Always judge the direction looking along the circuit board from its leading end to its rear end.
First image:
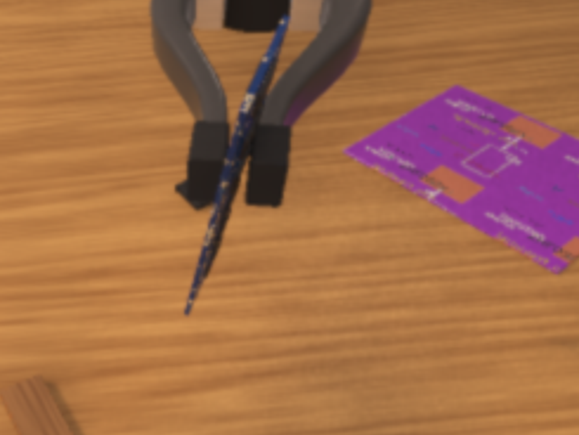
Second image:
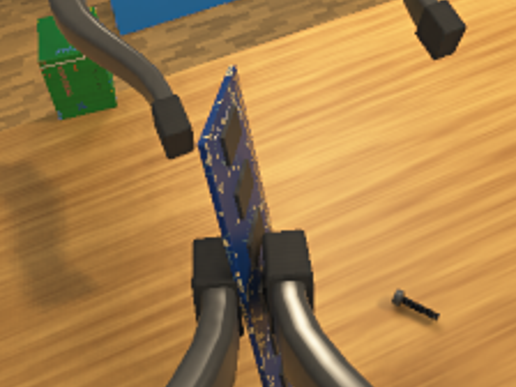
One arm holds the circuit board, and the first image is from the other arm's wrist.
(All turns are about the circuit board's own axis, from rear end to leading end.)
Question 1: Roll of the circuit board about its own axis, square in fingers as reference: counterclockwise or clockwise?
Clockwise
